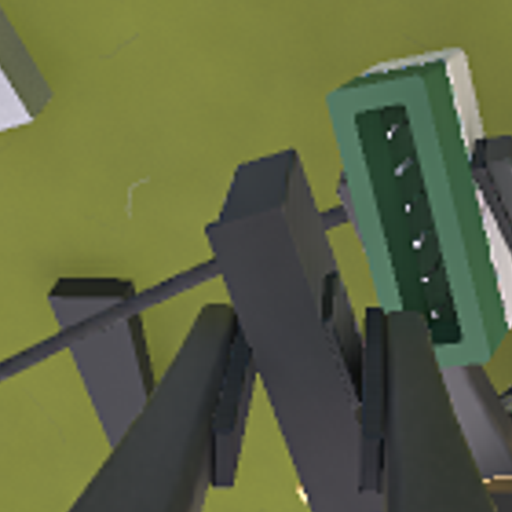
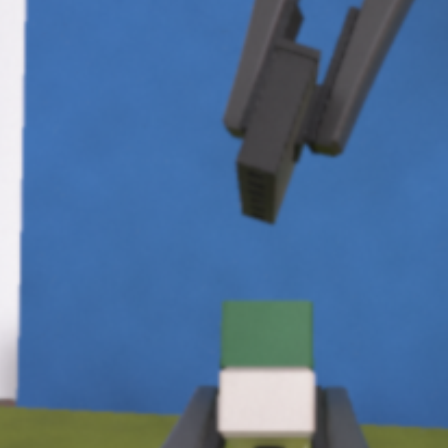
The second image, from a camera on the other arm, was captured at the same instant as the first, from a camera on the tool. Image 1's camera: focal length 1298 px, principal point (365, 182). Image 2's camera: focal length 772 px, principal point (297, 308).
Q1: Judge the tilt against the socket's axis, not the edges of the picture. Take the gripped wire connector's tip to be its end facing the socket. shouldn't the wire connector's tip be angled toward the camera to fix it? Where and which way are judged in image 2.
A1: yes

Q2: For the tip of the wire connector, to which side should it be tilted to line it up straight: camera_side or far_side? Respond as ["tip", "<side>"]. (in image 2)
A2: ["tip", "camera_side"]

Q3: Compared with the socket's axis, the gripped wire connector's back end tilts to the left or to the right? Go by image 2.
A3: right

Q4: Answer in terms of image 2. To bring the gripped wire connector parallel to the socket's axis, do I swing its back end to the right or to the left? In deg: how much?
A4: left, 18°

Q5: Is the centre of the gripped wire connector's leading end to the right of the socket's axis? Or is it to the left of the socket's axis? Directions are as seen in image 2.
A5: left

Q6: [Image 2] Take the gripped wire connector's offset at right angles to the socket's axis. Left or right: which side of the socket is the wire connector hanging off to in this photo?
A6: left

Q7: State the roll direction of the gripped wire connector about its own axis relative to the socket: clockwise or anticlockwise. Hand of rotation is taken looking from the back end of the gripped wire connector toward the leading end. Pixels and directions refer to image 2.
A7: anticlockwise

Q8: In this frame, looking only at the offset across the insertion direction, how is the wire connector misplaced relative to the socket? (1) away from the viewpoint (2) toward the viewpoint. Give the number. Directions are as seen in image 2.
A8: 1

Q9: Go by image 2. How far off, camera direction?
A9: 2.2 mm too far from the camera.

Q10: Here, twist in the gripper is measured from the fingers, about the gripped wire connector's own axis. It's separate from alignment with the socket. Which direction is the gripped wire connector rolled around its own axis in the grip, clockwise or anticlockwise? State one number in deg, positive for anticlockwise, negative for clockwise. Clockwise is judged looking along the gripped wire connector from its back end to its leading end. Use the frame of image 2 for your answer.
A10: +20

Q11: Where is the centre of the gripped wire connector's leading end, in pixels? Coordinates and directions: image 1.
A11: (312, 287)

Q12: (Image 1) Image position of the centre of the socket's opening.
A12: (409, 229)

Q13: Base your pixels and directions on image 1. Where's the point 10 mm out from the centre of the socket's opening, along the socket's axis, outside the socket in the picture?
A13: (388, 249)

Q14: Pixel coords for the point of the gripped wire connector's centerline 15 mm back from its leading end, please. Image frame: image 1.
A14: (306, 333)

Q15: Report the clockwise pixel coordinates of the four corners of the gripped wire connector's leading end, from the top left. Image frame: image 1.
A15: (234, 165), (296, 146), (386, 403), (328, 419)

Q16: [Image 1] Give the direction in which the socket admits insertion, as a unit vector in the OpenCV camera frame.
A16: [0.34, -0.28, 0.90]

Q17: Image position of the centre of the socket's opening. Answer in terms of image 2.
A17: (271, 330)

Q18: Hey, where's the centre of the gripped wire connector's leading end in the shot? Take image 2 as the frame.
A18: (256, 197)

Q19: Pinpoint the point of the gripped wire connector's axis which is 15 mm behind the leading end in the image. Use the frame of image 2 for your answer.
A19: (278, 136)

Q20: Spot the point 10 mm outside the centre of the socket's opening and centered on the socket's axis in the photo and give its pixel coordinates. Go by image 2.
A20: (271, 283)

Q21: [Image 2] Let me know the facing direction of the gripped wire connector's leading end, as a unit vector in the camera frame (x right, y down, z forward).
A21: [-0.32, 0.94, -0.15]

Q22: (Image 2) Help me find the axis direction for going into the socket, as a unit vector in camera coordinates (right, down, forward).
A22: [0.00, 0.97, -0.25]

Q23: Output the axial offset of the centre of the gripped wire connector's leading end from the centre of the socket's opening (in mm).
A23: 30.3 mm

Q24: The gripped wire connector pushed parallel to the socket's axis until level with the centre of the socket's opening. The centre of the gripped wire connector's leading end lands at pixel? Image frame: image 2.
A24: (254, 332)

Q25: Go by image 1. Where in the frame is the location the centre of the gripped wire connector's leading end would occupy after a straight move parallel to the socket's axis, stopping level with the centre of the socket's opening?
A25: (384, 219)

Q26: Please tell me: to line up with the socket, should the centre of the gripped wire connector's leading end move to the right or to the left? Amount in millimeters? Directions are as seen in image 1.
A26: right, 4.0 mm

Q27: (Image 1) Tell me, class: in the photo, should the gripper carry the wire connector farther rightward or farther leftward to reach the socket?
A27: It should carry it farther rightward.
